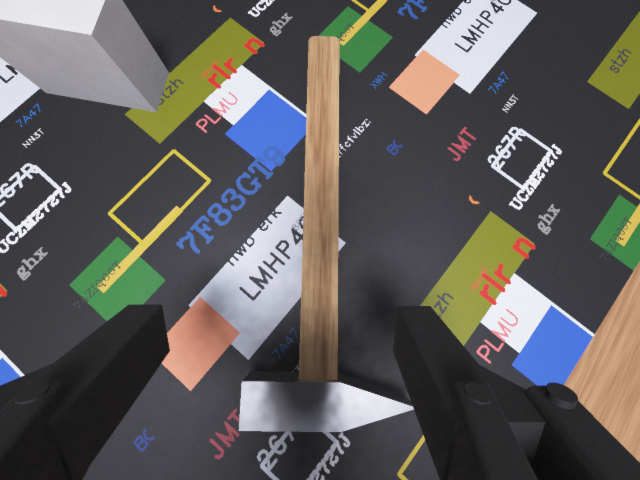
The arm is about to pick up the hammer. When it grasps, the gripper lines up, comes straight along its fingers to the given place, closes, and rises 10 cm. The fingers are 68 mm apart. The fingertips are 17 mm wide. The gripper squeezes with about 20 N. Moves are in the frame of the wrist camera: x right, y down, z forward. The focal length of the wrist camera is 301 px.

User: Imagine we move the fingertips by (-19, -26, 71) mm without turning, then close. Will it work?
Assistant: No.

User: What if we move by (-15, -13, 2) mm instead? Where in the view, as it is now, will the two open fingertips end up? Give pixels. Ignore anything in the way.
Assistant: (121, 283) and (345, 285)

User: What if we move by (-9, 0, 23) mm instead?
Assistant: (173, 310) and (355, 311)
